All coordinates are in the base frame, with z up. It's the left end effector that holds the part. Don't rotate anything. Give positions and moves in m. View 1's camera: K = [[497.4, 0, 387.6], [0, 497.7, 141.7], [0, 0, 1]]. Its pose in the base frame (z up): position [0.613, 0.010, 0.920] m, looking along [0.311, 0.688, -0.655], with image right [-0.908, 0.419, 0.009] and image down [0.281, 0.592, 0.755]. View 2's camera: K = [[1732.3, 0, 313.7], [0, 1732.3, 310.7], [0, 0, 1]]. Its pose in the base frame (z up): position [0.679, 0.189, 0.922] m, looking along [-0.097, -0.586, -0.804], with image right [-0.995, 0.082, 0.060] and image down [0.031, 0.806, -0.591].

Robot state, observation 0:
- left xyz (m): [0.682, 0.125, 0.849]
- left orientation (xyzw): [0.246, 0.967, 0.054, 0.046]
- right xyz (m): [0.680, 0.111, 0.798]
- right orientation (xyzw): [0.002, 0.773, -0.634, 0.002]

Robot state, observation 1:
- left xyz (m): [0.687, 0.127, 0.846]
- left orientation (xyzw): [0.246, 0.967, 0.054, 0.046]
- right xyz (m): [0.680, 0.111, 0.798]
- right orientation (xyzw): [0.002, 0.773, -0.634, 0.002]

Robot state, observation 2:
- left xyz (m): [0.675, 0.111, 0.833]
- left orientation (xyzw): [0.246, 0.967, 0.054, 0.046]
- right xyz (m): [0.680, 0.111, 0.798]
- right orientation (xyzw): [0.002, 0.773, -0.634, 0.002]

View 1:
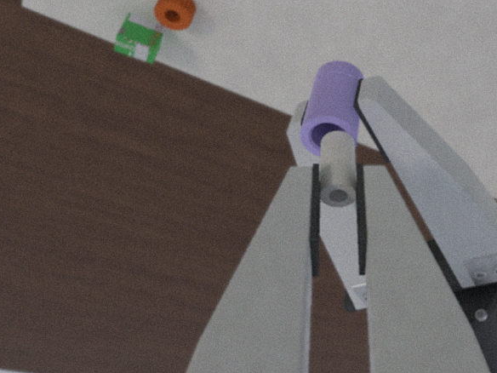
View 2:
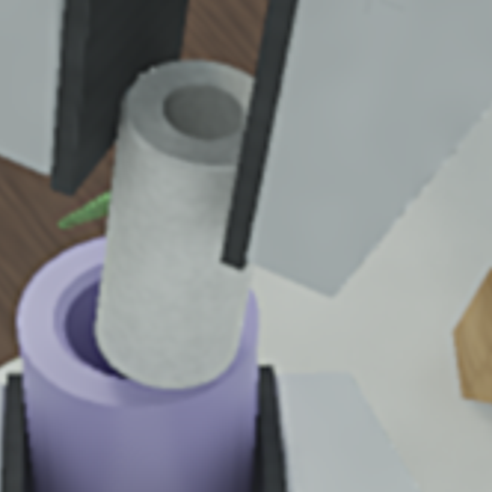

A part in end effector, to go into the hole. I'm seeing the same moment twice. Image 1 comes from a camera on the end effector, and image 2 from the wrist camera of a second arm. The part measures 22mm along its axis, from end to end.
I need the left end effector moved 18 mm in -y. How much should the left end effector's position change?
[0.000, -0.018, 0.000]

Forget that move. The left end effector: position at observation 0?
[0.682, 0.125, 0.849]

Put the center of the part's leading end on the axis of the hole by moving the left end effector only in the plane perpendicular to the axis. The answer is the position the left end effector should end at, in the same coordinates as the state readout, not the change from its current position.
[0.677, 0.108, 0.833]
